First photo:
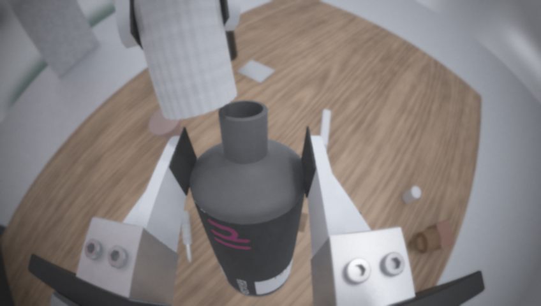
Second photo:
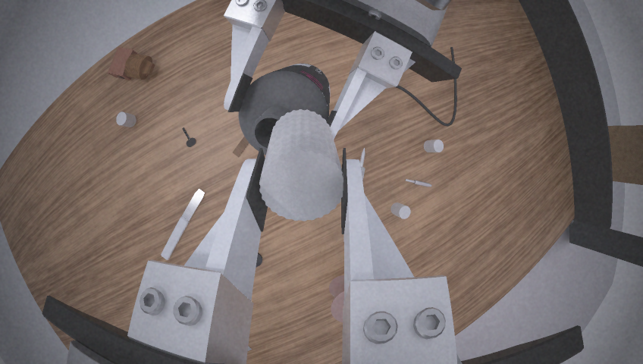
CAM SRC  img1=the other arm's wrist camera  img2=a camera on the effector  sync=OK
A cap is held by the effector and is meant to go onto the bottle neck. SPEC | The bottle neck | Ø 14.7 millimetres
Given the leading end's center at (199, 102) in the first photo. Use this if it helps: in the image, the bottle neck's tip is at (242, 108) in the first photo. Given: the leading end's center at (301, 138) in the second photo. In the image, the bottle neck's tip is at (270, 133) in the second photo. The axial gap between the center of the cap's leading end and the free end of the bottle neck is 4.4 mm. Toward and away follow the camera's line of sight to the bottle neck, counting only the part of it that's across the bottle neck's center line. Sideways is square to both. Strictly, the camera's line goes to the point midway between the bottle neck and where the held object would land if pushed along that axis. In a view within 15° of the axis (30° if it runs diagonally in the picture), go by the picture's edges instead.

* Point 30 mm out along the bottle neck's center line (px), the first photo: (238, 3)
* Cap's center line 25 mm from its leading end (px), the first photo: (178, 12)
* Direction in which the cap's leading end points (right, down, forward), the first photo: [0.13, 0.82, 0.55]
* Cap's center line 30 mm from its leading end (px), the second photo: (302, 187)
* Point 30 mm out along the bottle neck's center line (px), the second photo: (245, 169)
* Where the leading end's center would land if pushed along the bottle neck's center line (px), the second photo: (303, 134)
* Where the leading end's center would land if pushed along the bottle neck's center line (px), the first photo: (201, 116)

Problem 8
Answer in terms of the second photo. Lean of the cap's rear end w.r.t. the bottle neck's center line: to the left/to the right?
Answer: Right

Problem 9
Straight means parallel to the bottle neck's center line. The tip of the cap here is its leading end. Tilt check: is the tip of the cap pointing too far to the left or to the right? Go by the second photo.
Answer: left

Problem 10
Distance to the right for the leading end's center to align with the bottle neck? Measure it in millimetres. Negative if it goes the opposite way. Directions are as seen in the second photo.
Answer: -10.7

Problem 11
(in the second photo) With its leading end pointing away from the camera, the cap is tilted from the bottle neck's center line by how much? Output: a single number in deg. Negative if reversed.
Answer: -0.7

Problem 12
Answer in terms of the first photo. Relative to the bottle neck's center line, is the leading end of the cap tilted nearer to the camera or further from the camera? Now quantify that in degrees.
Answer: Nearer, 3.4°

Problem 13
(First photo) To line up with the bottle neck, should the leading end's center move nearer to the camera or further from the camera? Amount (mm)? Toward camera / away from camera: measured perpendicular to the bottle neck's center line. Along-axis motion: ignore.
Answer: Further, 1.9 mm

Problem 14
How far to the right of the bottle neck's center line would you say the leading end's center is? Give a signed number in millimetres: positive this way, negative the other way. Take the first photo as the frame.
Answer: -12.0

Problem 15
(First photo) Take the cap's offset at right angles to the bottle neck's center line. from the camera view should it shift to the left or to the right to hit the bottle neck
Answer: to the right
